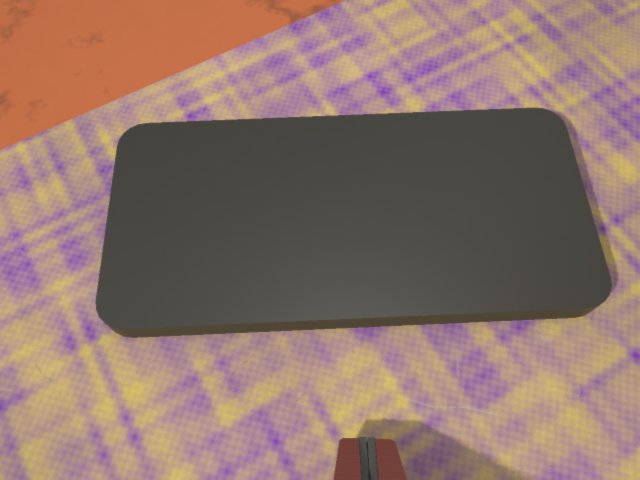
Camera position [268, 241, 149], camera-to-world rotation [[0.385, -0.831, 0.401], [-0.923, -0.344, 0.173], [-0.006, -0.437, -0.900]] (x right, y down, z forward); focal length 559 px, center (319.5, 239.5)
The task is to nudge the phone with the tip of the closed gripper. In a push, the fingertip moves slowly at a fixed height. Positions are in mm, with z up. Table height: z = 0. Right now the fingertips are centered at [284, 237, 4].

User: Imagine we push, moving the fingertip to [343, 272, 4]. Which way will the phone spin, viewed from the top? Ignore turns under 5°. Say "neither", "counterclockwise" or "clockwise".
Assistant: clockwise

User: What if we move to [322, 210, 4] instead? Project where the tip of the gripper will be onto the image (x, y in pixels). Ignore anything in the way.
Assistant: [510, 350]

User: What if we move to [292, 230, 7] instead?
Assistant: [402, 426]
